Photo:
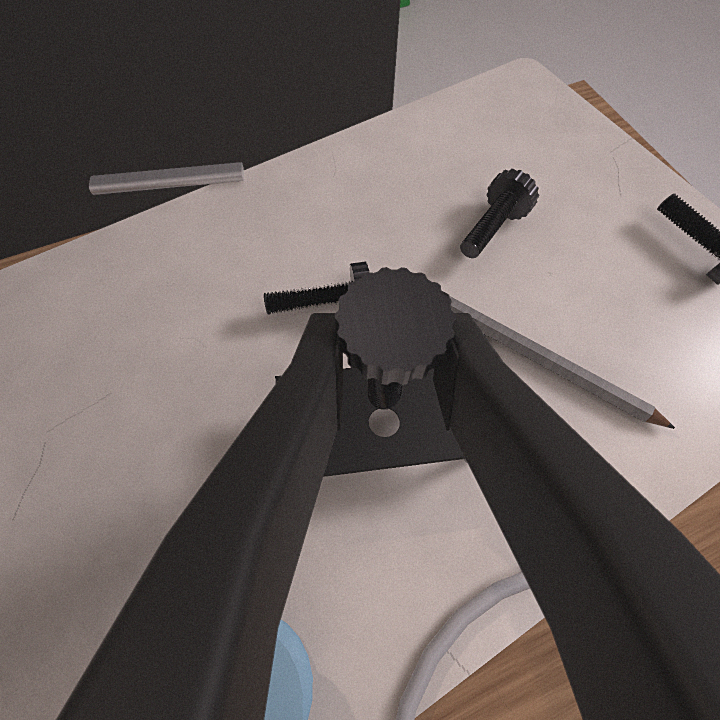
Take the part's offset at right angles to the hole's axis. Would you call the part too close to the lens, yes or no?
No
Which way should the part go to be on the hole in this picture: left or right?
right
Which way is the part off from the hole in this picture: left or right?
left
